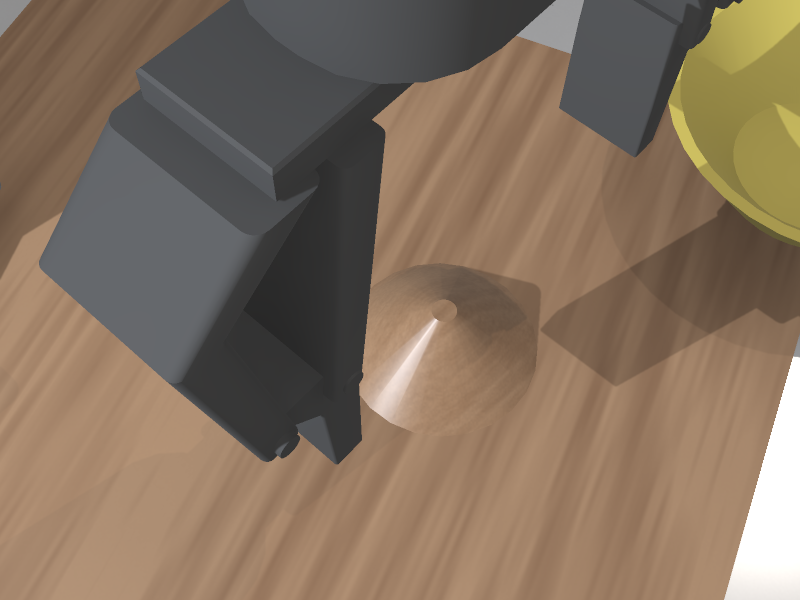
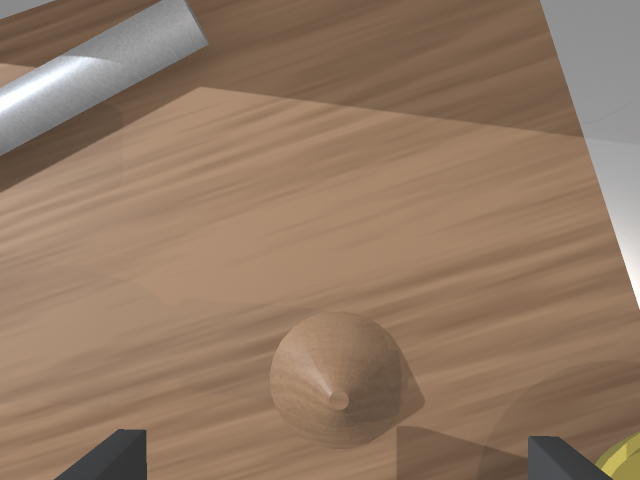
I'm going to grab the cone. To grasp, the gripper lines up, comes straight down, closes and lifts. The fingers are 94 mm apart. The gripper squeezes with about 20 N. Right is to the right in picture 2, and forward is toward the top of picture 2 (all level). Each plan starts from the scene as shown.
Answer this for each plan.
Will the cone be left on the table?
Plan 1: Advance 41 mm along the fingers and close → Yes
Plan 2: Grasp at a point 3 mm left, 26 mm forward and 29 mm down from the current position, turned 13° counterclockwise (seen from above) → Yes
